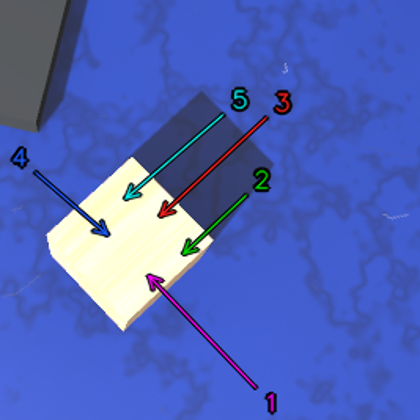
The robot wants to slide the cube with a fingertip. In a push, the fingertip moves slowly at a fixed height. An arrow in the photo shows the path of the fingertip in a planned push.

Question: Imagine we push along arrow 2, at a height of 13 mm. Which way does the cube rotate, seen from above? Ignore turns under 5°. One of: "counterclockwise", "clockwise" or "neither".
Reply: clockwise
